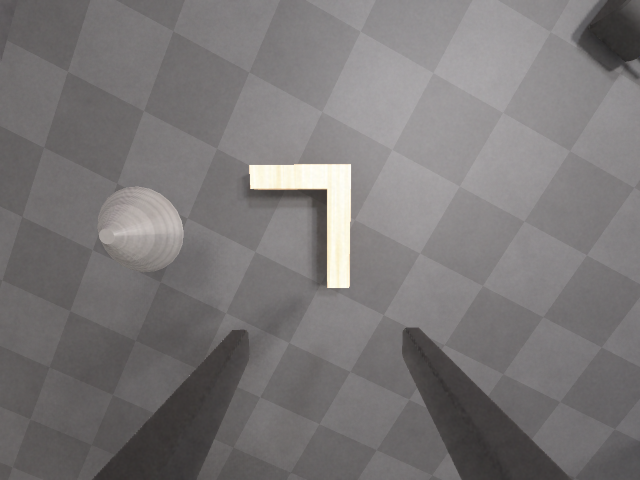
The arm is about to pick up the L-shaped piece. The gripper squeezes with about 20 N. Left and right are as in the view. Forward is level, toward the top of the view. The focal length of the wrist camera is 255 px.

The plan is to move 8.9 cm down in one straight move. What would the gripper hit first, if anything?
Nothing
